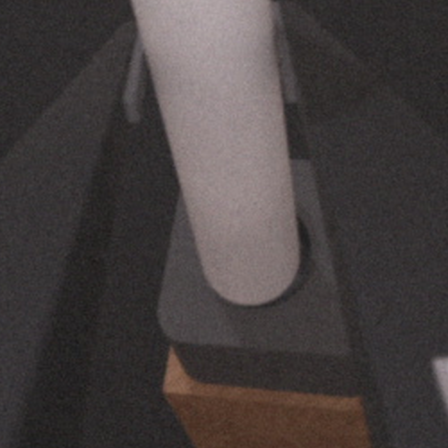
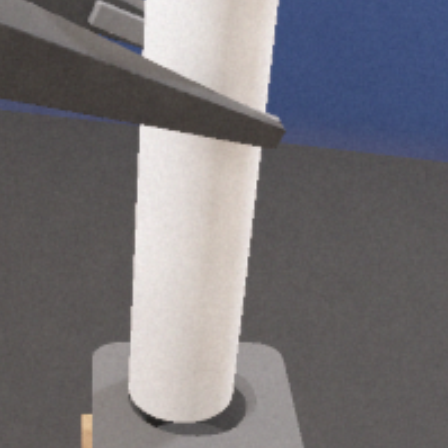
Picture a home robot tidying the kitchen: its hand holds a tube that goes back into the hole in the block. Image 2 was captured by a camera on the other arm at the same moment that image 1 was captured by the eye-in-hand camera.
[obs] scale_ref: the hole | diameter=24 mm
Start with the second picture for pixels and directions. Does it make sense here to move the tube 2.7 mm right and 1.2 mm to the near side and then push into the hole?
No. Swing the tube's rear end 4 degrees to the far side, pivoting on its lower end. Then make that move, and guide it straight in.
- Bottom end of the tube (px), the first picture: [250, 253]
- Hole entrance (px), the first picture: [258, 244]
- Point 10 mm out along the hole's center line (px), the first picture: [251, 222]
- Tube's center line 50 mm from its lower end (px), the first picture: [224, 120]
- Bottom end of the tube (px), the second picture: [180, 388]
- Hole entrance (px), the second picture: [192, 396]
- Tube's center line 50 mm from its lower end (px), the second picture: [196, 186]
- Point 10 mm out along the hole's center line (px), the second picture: [195, 358]
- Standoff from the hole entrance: 1.2 mm
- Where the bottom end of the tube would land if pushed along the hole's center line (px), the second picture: [180, 392]
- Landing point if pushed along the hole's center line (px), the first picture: [251, 255]

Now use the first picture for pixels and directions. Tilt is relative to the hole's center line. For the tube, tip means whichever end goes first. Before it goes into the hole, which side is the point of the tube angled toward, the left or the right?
It's angled toward the left.

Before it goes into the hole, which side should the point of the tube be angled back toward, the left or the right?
It should be angled back toward the right.
